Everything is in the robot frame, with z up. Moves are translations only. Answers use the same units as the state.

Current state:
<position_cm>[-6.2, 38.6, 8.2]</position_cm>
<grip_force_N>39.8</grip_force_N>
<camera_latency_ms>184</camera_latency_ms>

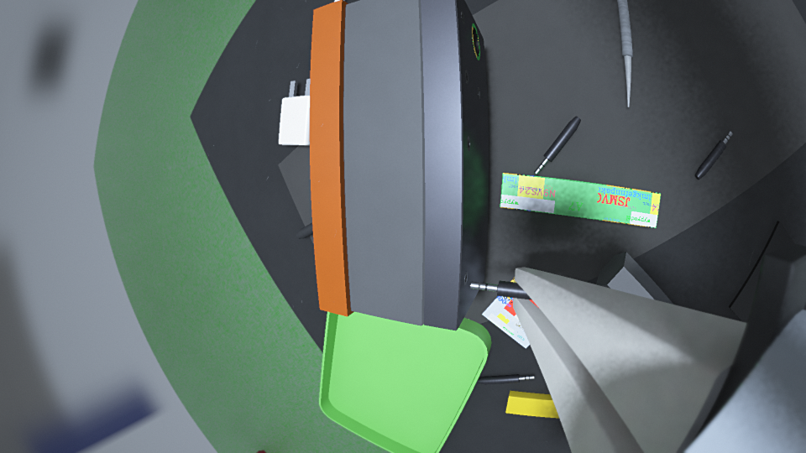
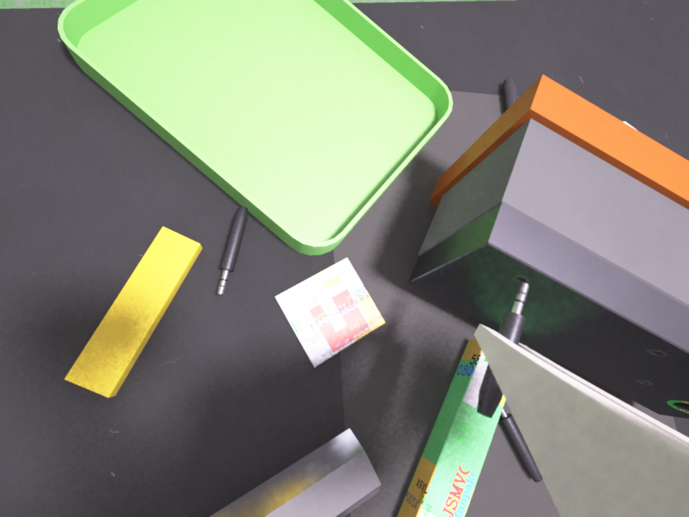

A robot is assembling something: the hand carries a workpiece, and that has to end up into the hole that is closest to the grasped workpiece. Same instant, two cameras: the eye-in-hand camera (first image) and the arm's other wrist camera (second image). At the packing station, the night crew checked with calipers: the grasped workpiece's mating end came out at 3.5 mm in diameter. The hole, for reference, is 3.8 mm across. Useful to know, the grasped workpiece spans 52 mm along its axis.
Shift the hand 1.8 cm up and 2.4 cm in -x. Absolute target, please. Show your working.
Now at [-6.2, 38.6, 8.2]
Move by [-2.4, 0.0, 1.8]
x: -6.2 - 2.4 = -8.6
y: 38.6 + 0.0 = 38.6
z: 8.2 + 1.8 = 10.0
So: [-8.6, 38.6, 10.0]
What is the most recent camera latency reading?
184 ms
